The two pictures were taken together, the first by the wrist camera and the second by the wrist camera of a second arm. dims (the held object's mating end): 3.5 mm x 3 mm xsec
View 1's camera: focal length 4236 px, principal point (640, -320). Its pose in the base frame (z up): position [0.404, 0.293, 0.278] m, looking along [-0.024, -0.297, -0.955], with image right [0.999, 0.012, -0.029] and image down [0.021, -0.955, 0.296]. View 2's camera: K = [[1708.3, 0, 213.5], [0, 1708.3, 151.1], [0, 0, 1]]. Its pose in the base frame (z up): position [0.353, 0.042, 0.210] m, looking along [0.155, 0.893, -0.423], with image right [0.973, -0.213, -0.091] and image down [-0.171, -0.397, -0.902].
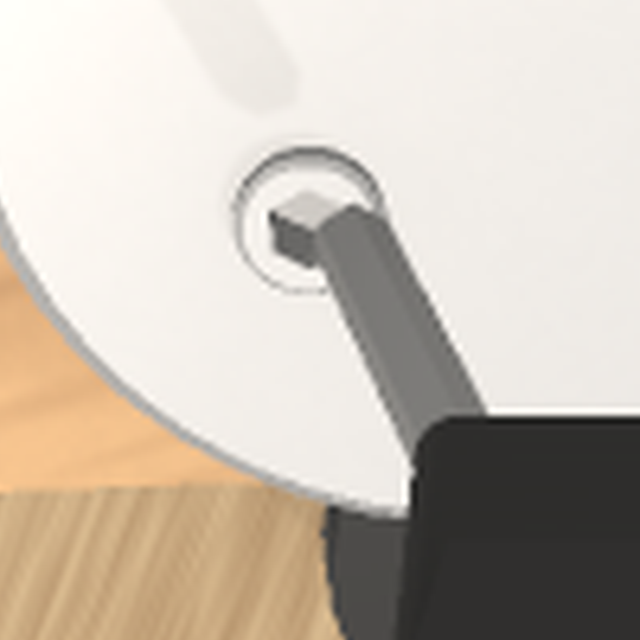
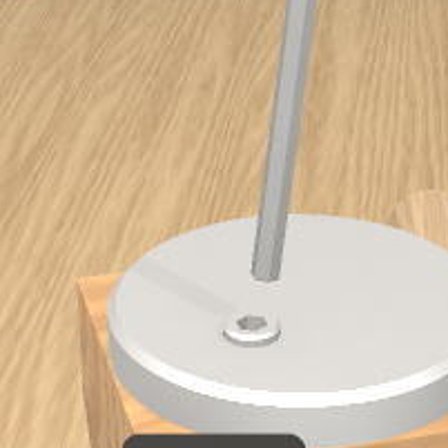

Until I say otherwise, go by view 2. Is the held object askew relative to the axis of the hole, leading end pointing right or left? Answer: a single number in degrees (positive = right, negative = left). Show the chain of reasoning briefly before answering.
Leading end at (264, 277)
30 mm back along its center line: (297, 30)
If it were straight, that would be at (263, 39)
The difference has a component of 35.2 px right
At about 8.88 px/mm, that's 35.2 / 8.88 = 4.0 mm
Its back end leans asin(4.0 / 30) = 8° that way, so its leading end points left
=> -8

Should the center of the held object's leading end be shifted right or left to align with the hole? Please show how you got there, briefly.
Leading end at (264, 277), hole at (251, 323)
Gap along the axis ≈ 4.9 mm
Pushed straight in, it lands at (264, 314)
Its miss has a component of 13.1 px right
Scale that way ≈ 8.4 px/mm
Offset = 13.1 / 8.4 = 1.6 mm
=> left

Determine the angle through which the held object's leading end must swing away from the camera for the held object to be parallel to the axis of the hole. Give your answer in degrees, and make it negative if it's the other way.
+9

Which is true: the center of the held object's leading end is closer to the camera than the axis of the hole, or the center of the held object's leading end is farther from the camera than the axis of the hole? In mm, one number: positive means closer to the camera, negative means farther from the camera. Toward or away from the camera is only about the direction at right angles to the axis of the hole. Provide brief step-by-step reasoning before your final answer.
View 2: leading end at (264, 277), hole at (251, 323)
View 1: leading end at (352, 239), hole at (309, 229)
Let g be the gap along the axis, d the offset away from view 2's camera, and s the offset to the right in view 2
s ≈ 1.6 mm
In view 2 it looks 5.3 mm out along the axis: 0.87 g + 0.5 d = 5.3
In view 1 it looks 0.3 mm out along the axis: 0.42 g - 0.9 d + 0.15 s = 0.3
Solving: g = 4.8 mm, d = 2.2 mm
=> -2.2
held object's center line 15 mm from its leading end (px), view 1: (407, 352)
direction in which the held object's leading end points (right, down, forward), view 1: [-0.21, -0.17, 0.96]
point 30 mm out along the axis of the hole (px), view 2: (249, 88)
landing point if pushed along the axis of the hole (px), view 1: (354, 193)

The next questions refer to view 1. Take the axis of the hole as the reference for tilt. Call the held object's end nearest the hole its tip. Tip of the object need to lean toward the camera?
Yes

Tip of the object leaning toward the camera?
No
